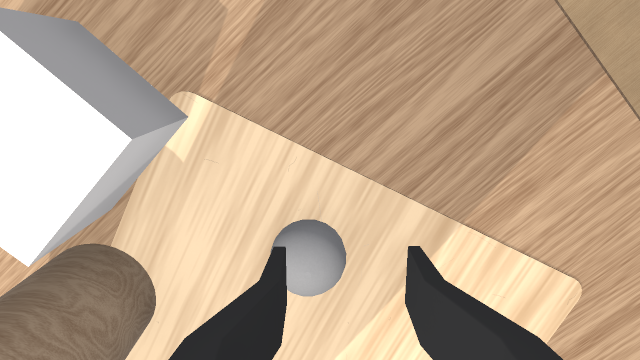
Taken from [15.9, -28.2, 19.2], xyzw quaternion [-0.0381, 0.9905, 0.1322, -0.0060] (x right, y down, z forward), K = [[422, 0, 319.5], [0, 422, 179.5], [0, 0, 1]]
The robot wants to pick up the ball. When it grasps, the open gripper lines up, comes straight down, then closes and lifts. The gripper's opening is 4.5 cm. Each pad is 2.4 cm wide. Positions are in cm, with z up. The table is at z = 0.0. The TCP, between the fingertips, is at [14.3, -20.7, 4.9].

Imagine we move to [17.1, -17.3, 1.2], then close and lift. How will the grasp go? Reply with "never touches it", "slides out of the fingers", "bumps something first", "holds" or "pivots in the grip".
bumps something first

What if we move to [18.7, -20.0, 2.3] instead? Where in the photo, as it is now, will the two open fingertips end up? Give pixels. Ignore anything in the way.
[189, 255] and [292, 255]

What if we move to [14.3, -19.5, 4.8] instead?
[284, 303] and [401, 303]
